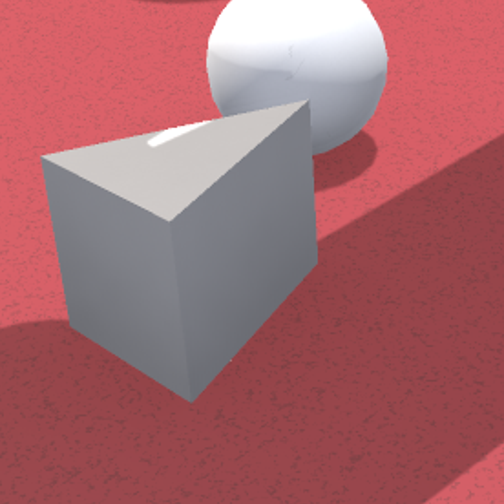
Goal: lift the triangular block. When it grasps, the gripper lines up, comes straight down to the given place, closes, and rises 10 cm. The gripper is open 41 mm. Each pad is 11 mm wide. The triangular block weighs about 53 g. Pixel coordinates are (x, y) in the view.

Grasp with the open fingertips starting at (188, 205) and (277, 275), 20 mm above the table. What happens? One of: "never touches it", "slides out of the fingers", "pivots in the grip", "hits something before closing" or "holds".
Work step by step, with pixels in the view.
Way in: clear.
The fingers overlap it by 24 mm from their tips.
Width at the pads: 27 mm
Once gripped, the pads press on it about 20° from head-on.
Weight: about 53 g
Center of mass: (186, 244), 11 mm horizontally from the middle of where it's gripped
The pads can hold that.
Answer: holds
